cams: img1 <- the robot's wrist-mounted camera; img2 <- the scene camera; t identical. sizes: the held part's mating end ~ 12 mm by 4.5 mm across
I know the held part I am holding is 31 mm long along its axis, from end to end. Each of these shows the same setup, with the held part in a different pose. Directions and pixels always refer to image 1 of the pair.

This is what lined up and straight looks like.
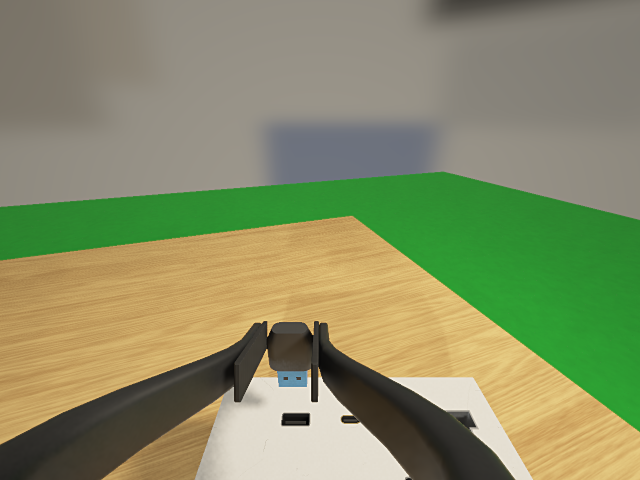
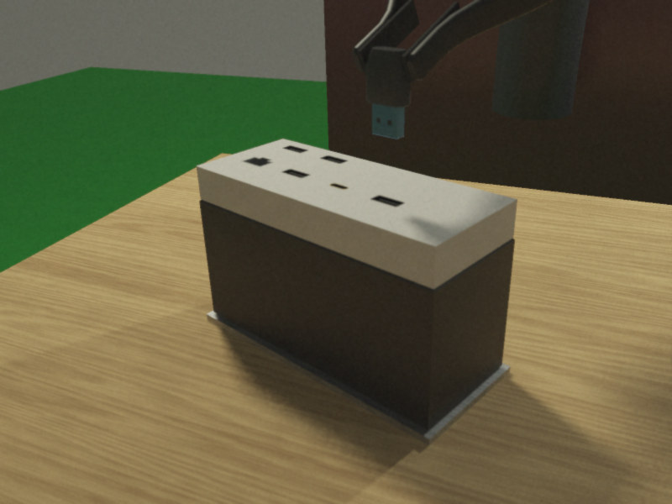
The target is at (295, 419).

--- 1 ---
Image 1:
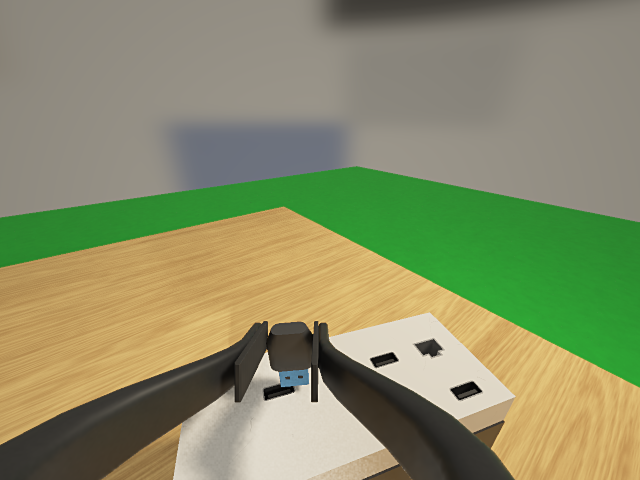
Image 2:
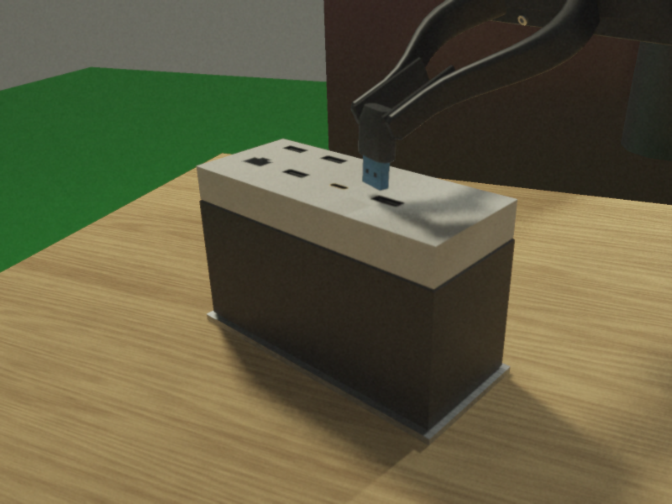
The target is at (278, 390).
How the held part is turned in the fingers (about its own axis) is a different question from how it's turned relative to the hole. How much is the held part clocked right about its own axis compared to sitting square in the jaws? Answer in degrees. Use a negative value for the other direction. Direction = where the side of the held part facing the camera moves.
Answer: +4
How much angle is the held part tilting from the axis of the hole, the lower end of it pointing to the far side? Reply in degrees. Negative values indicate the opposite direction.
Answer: +1
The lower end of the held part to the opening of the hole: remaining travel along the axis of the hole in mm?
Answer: 4.4 mm

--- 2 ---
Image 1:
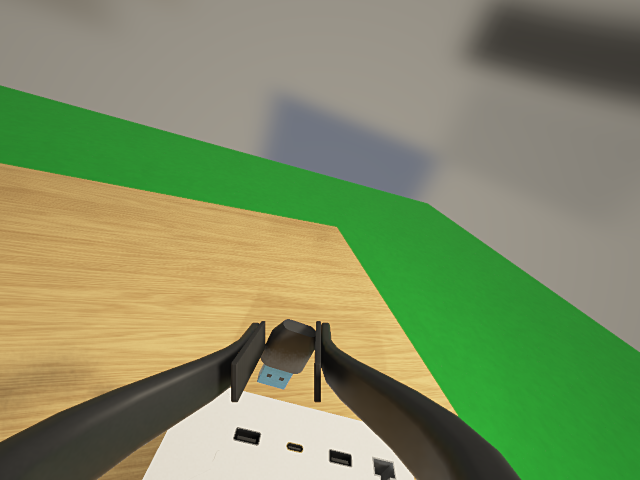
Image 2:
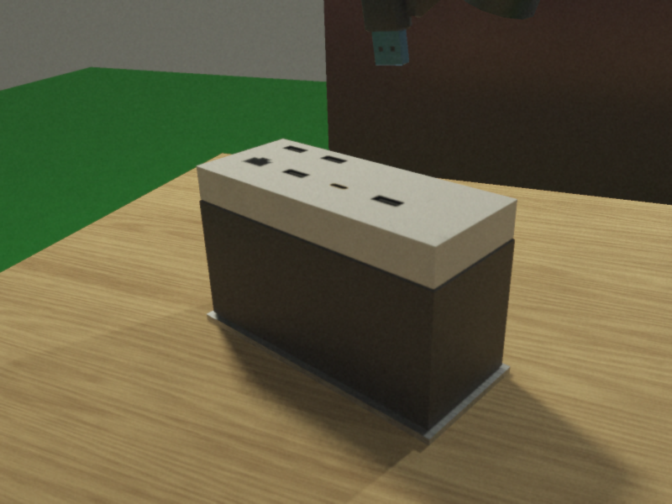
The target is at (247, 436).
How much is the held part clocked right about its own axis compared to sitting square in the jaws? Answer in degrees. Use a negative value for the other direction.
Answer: +2
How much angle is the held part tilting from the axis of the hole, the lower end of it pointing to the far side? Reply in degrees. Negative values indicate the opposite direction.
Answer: -6
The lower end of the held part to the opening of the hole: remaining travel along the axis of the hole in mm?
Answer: 52.1 mm

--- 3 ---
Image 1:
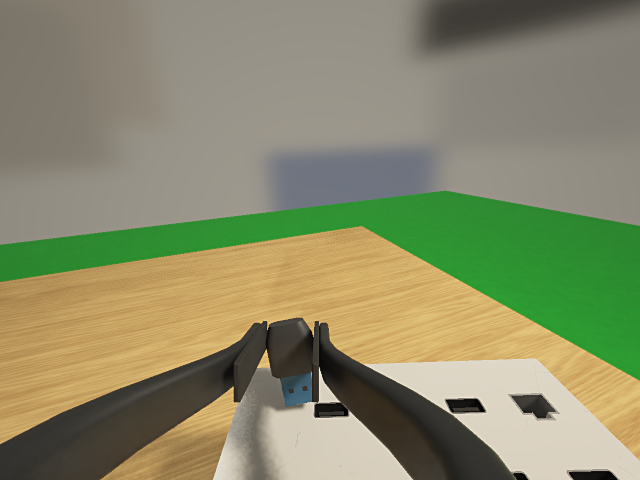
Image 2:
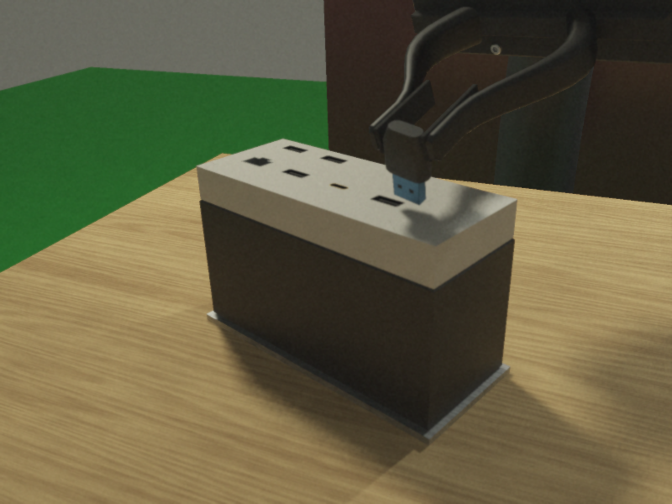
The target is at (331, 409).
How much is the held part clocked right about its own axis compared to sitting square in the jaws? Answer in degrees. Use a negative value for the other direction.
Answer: -1
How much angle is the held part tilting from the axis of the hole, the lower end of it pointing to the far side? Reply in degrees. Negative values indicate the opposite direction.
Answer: -19
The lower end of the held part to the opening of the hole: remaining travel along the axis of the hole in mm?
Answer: 4.7 mm
